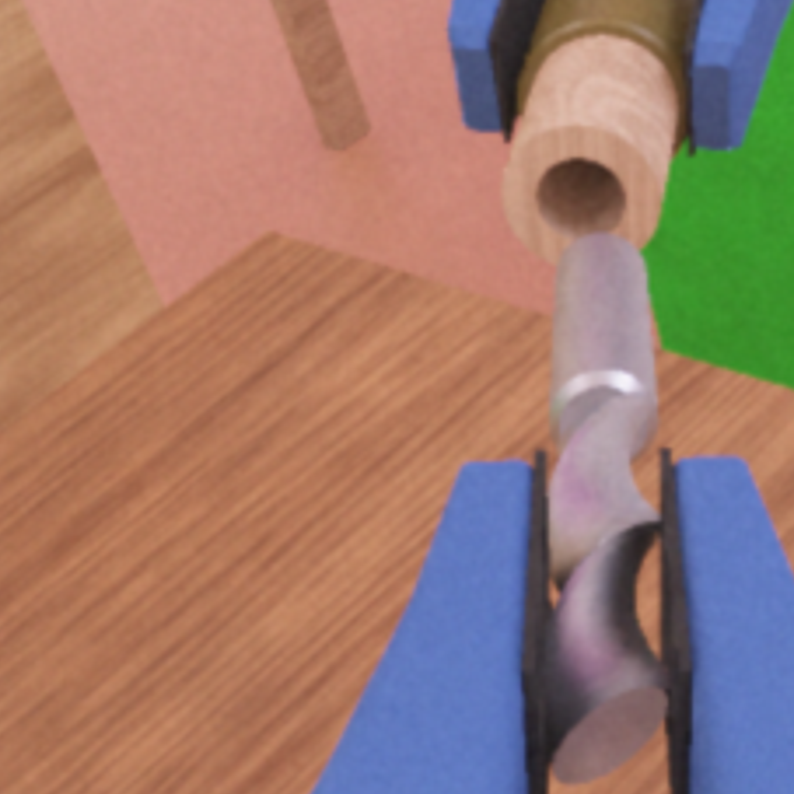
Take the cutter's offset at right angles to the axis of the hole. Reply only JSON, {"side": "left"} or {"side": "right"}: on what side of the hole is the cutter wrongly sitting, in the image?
{"side": "right"}
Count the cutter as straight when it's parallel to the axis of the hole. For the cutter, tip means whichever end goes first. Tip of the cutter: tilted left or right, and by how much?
Left by 4°
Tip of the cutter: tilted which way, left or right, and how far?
4° to the left
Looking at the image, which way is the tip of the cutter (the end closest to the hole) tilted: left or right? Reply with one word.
left
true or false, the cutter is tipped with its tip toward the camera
false
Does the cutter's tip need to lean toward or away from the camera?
It needs to lean toward the camera.
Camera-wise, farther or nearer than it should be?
Farther
